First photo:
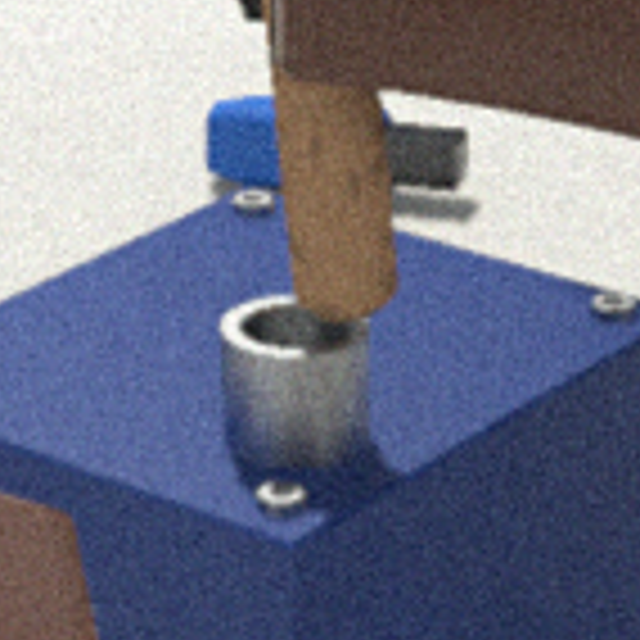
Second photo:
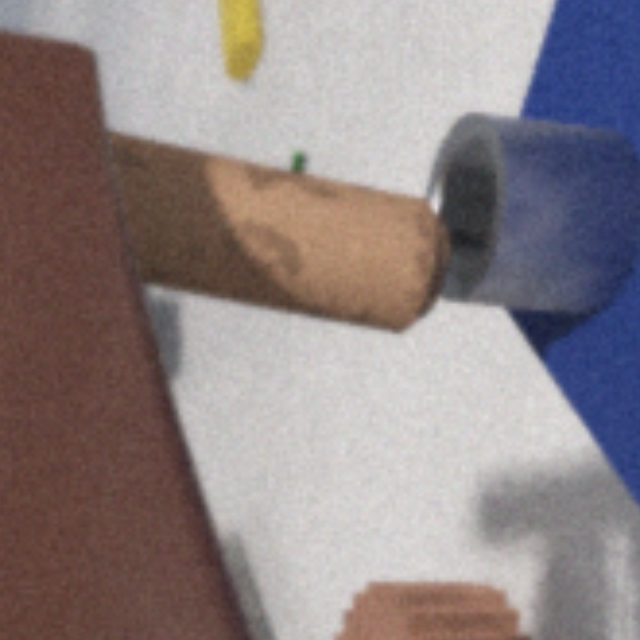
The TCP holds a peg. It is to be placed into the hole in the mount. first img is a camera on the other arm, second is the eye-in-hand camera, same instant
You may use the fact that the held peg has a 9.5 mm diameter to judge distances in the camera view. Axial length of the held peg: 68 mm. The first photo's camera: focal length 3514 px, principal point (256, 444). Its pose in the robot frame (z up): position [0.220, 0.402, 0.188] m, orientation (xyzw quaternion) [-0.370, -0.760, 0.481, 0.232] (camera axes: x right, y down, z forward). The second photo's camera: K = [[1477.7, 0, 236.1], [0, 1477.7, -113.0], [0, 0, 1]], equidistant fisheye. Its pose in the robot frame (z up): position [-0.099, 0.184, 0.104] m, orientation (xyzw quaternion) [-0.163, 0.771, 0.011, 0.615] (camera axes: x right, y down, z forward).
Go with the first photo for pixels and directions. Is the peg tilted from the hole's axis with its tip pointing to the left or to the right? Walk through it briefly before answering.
Tip at (347, 305)
10 mm back along its center line: (337, 205)
If it were straight, that would be at (348, 201)
The difference has a component of 10.8 px to the left
At about 11.19 px/mm, that's 10.8 / 11.19 = 1.0 mm
Its back end leans asin(1.0 / 10) = 6° that way, so its tip points to the right
Final answer: right
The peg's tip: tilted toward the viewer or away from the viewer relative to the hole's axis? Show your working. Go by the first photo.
If it were straight, the peg would be seen about 67° from end-on
It's seen about 63° from end-on
Its back end leans 67 - 63 = 4° toward the viewer, so its tip points away from the viewer
Final answer: away
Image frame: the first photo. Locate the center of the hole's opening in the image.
(296, 325)
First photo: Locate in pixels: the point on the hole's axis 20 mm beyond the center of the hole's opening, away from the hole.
(296, 117)
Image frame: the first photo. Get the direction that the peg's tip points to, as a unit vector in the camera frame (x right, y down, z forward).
[0.10, 0.86, 0.49]
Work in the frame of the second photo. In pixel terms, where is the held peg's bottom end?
(431, 270)
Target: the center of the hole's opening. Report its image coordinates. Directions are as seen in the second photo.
(462, 206)
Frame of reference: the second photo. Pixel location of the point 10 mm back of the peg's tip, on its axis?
(293, 242)
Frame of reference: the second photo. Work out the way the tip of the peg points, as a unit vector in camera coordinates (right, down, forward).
[0.96, 0.24, 0.14]
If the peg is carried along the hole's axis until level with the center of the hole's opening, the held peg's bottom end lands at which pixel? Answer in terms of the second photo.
(459, 272)
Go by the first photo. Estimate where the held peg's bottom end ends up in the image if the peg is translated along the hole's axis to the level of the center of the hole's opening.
(347, 326)
